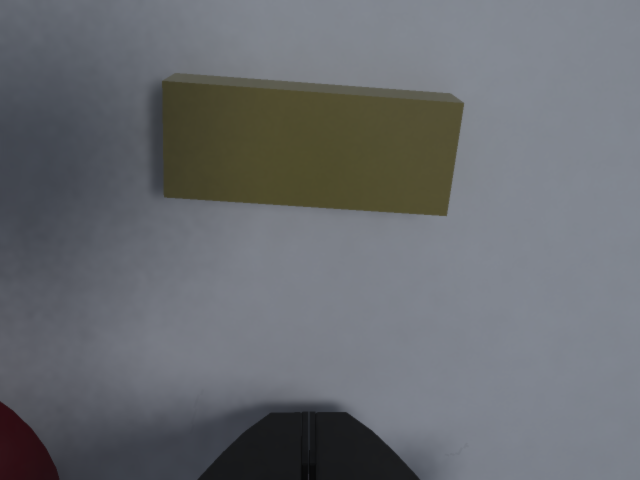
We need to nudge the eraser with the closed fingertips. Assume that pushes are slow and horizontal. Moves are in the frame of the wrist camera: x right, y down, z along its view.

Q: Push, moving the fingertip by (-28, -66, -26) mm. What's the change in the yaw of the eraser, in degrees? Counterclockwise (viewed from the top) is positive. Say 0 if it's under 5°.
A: -37

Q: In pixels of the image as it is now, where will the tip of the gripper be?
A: (144, 96)

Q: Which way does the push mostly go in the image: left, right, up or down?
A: up

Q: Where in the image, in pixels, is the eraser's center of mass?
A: (310, 144)
